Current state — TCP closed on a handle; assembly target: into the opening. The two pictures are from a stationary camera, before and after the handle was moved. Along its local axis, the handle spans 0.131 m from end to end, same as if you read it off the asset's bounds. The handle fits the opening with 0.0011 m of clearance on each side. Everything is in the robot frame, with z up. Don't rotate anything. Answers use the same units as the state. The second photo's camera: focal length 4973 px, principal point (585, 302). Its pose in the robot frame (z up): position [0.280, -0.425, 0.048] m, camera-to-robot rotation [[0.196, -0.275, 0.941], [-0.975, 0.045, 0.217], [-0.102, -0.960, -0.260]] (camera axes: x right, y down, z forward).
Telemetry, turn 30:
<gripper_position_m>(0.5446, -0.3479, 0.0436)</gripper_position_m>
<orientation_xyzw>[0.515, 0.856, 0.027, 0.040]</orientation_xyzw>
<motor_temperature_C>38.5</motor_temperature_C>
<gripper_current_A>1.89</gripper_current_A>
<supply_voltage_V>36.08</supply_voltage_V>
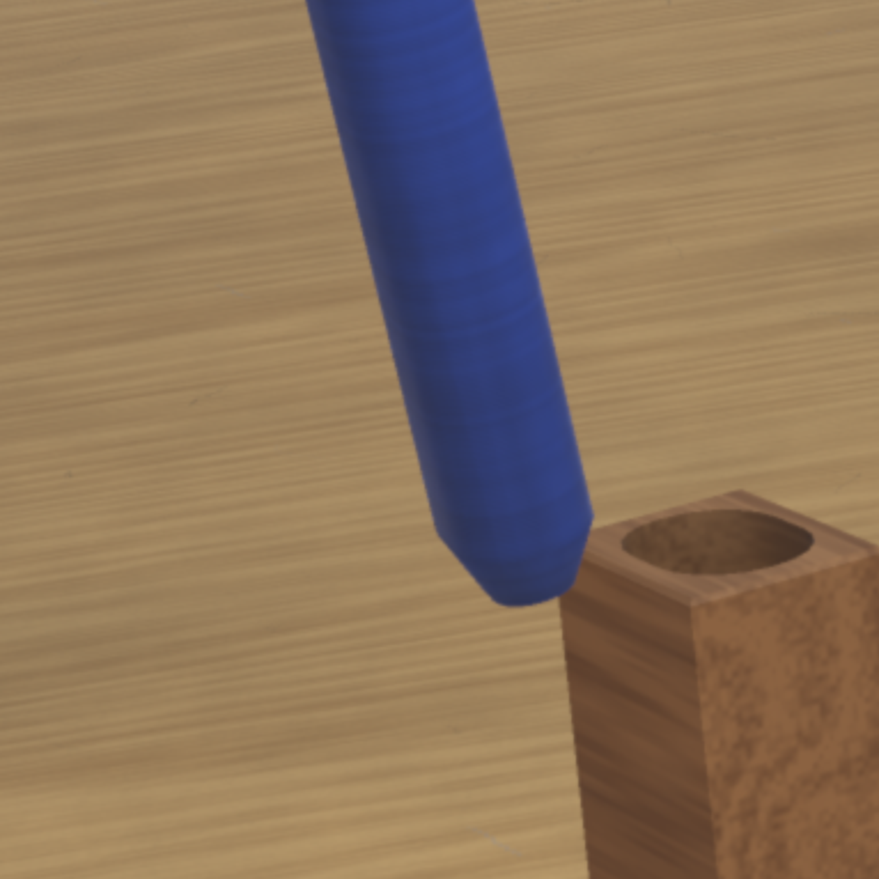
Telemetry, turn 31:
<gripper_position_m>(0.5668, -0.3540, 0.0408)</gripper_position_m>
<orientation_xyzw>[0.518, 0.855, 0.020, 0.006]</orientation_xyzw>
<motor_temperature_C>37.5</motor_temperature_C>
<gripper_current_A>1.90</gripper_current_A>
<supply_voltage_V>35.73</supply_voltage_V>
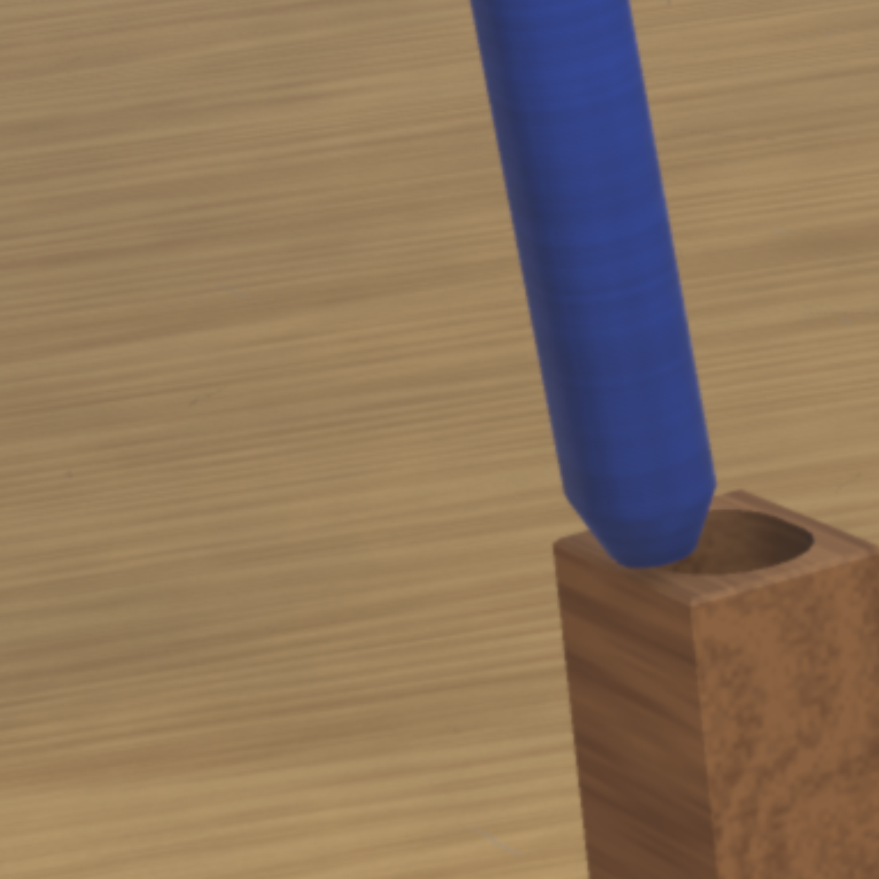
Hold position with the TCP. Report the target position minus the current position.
(0.0000, 0.0000, 0.0000)
